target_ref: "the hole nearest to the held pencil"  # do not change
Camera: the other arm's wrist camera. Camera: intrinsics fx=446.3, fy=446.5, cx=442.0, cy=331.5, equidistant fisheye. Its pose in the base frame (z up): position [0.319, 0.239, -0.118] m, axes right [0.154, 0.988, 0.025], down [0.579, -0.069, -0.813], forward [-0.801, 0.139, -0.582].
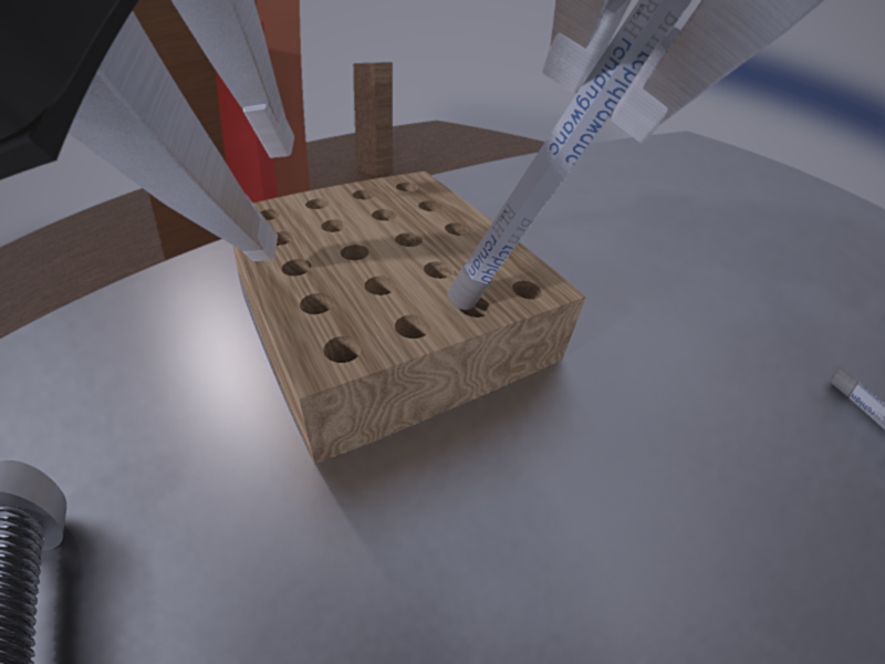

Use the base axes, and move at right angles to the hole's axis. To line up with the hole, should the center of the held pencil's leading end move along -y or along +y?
+y
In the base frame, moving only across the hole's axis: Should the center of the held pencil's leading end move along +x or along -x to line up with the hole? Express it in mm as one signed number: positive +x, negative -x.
2.1
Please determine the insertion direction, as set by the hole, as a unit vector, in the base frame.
[-0.12, -0.05, -0.99]
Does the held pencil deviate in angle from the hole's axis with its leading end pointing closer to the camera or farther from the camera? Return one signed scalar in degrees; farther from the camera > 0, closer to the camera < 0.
9
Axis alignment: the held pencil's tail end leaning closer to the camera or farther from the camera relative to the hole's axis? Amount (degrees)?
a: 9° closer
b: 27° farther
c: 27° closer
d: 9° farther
a
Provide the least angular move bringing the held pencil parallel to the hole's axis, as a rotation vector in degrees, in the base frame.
[15, -14, -1]
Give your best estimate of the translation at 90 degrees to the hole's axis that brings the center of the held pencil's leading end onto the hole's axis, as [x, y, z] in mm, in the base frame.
[2.1, 4.5, -0.5]
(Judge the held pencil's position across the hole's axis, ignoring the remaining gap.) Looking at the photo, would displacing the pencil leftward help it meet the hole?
No
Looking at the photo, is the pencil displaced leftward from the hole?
Yes
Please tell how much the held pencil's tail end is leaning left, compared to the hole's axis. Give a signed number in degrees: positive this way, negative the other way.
-18
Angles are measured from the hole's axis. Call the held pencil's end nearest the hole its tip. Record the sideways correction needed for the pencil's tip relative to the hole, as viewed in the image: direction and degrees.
Right, 18°
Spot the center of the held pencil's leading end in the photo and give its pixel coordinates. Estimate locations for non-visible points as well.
[460, 298]
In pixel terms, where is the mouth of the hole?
[474, 306]
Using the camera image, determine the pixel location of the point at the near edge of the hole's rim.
[472, 317]
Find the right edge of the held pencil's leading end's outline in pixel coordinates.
[471, 303]
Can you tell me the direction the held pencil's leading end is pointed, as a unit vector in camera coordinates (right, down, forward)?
[-0.38, 0.54, 0.75]
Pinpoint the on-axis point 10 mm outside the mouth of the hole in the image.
[479, 281]
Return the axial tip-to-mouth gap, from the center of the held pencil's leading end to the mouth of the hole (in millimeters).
1.5
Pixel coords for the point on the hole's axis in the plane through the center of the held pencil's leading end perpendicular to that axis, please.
[475, 302]
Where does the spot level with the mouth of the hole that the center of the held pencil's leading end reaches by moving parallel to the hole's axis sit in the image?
[459, 302]
